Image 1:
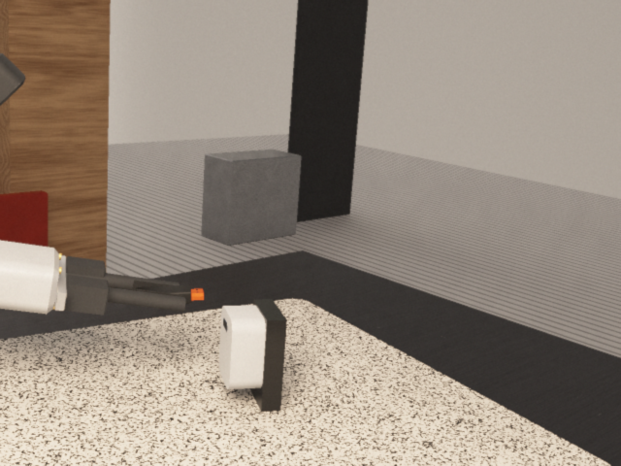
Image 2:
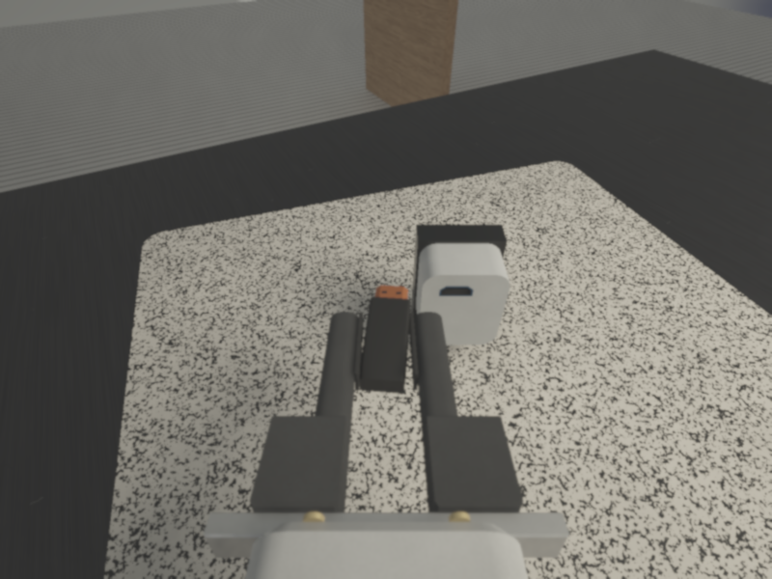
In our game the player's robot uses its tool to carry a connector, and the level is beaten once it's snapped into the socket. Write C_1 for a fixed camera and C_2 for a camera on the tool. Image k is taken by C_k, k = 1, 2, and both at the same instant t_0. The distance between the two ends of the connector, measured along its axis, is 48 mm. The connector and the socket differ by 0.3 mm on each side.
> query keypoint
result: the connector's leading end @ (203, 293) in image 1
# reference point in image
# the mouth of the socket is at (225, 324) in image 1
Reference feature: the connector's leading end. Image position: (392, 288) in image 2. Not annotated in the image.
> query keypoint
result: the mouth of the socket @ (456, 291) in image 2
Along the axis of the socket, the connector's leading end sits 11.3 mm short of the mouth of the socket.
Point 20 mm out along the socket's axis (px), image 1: (197, 325)
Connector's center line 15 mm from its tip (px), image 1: (182, 294)
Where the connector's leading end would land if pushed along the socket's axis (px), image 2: (391, 271)
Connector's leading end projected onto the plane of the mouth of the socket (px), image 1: (218, 293)

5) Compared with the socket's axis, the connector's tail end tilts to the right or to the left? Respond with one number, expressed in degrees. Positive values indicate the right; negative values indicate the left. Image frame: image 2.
-5
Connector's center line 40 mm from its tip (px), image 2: (383, 366)

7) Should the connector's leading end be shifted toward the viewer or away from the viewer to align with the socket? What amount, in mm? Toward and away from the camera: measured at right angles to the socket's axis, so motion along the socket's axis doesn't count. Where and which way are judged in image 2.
Away, 17 mm

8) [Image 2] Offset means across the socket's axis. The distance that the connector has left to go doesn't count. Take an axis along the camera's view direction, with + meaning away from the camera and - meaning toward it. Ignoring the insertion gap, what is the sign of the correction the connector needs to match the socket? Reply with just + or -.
+

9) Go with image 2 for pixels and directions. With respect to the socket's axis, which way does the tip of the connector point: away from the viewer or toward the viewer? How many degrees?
Toward, 3°
